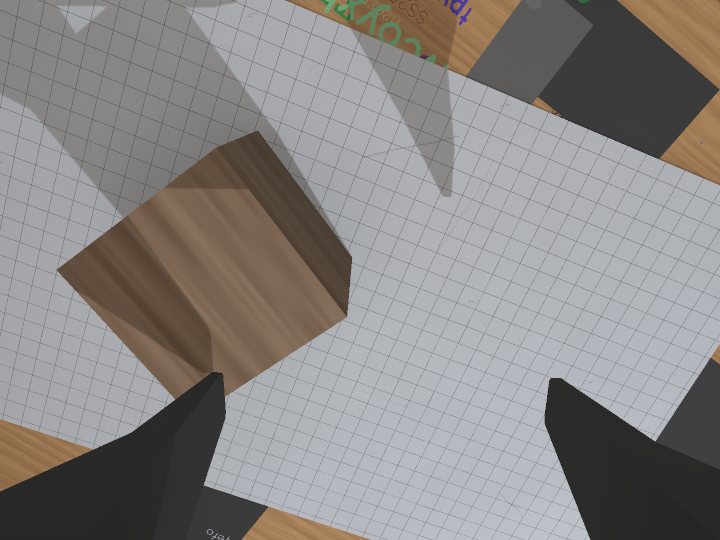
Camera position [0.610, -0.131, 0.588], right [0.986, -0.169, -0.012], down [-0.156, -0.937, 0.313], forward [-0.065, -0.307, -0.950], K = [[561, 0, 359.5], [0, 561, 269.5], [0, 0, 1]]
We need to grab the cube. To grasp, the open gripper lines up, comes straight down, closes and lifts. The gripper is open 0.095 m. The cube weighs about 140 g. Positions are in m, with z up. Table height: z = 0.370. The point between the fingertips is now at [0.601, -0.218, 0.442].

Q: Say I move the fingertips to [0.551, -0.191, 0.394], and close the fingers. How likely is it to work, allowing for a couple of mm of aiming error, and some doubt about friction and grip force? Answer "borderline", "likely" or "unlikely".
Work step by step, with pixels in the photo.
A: Open fingertips: [104, 280] and [363, 284]
Their height above the table: 0.024 m
Way in: clear.
The fingers overlap it by 0.037 m from their tips.
Width at the pads: 0.083 m
Once gripped, the pads press on it about 10° from head-on.
Weight: about 140 g
Center of mass: [227, 262], 0.011 m horizontally from the middle of where it's gripped
The pads can hold that.
Answer: likely
